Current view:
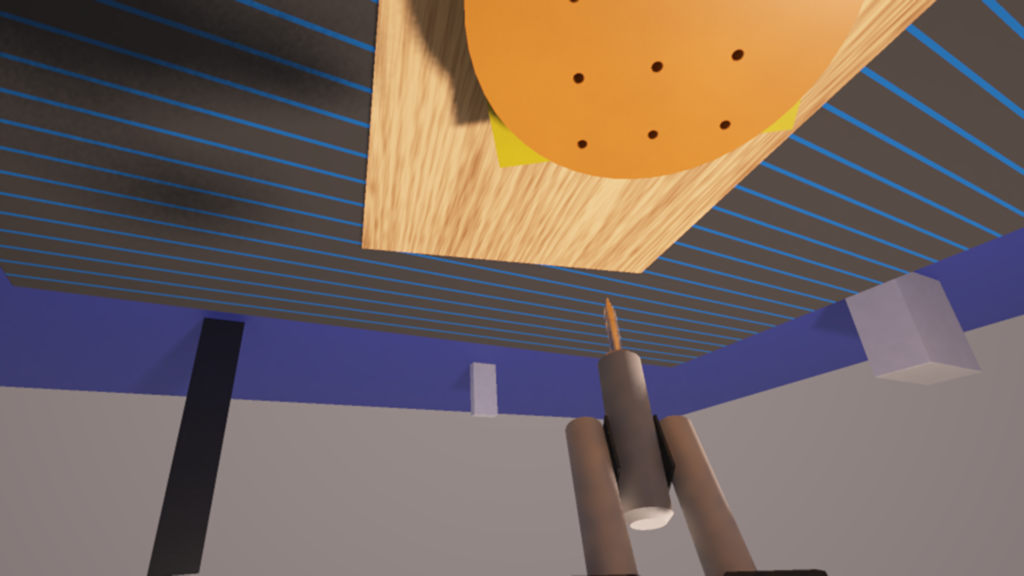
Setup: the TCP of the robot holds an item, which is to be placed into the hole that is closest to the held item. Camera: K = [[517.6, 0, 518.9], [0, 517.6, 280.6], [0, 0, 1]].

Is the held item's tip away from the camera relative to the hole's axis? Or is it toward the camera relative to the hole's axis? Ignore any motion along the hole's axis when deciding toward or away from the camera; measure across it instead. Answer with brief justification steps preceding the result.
Tip at (607, 299), hole at (581, 144)
Gap along the axis ≈ 81.5 mm
Pushed straight in, it lands at (580, 154)
Its miss has a component of 9.9 px away from the camera
Scale that way ≈ 1.93 px/mm
Offset = 9.9 / 1.93 = 5.1 mm
Answer: Away

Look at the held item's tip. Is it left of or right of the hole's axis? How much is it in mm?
Left, 1.4 mm

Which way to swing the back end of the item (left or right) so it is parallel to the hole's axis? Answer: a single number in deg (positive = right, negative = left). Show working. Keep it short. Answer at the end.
Tip at (607, 299)
50 mm back along its center line: (633, 442)
If it were straight, that would be at (633, 442)
The difference has a component of 0.0 px right
At about 3.77 px/mm, that's 0.0 / 3.77 = 0.0 mm
Its back end leans asin(0.0 / 50) = 0° that way
Answer: 0

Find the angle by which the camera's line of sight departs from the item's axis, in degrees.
52°
